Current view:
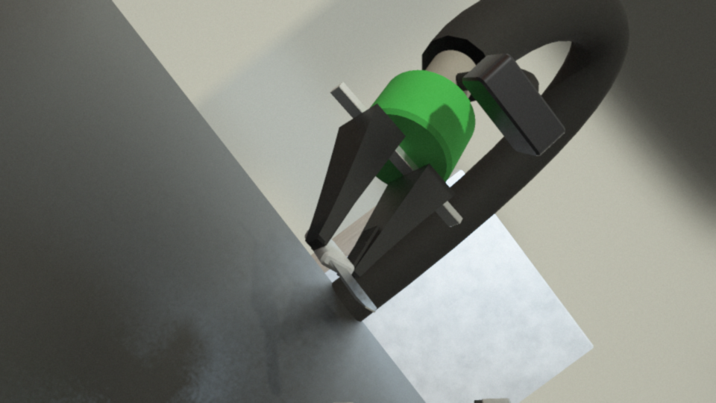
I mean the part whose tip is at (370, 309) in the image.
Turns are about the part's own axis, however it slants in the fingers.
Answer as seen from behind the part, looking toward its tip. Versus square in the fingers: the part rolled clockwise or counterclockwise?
clockwise
